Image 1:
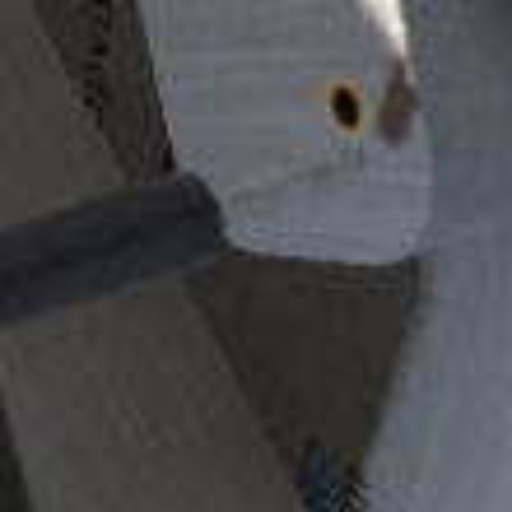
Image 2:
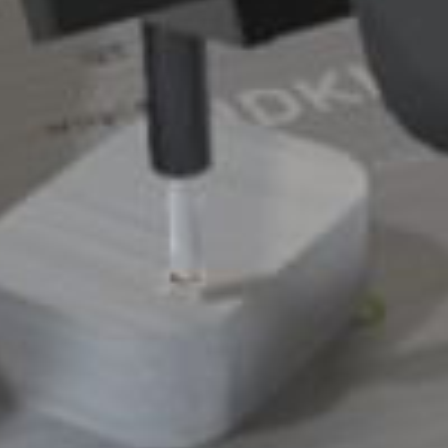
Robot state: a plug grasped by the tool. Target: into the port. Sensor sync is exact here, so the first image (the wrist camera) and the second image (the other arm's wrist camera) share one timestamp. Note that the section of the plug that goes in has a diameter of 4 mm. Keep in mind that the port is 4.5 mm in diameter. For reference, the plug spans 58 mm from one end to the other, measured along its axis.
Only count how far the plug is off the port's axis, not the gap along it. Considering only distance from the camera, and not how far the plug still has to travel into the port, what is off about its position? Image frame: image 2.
It is too close to the camera
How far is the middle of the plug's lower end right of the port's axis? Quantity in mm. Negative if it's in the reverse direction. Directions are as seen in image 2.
0.3
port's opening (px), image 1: [346, 107]
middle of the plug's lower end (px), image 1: [351, 165]
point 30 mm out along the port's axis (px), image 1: [87, 188]
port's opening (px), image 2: [185, 275]
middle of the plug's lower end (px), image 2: [187, 275]
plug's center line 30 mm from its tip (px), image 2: [177, 82]
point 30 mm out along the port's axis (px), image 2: [175, 87]
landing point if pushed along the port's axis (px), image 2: [188, 299]
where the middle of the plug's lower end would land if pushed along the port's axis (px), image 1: [382, 154]
